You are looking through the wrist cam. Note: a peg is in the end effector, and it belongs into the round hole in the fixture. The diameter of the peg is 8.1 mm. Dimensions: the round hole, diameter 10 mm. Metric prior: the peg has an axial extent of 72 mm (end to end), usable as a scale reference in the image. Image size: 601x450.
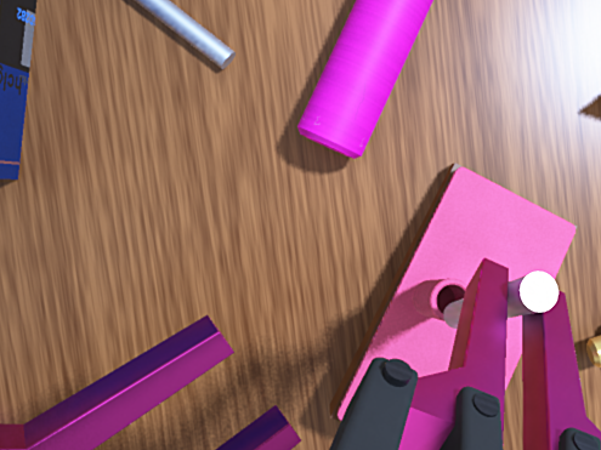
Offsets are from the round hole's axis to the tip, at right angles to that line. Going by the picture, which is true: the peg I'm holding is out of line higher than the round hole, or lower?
lower
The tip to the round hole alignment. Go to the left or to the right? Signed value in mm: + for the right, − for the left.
0
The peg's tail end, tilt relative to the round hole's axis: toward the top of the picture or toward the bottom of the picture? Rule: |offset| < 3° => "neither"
Up
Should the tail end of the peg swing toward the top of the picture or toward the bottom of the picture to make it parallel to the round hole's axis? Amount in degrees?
6° down
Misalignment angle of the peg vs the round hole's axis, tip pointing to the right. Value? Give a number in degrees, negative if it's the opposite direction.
-3
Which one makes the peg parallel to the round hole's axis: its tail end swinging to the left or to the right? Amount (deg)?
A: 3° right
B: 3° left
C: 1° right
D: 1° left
B
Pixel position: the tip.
[456, 315]
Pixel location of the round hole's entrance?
[452, 300]
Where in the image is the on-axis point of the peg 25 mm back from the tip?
[478, 309]
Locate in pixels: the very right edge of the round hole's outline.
[468, 300]
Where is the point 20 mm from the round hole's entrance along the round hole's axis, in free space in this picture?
[465, 301]
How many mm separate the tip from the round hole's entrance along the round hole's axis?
Hard to tell when looking along the axis: roughly 2 to 25 mm. A side view would help.
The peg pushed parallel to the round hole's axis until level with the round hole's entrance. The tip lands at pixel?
[453, 314]
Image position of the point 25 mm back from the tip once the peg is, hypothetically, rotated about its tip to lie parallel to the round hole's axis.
[473, 319]
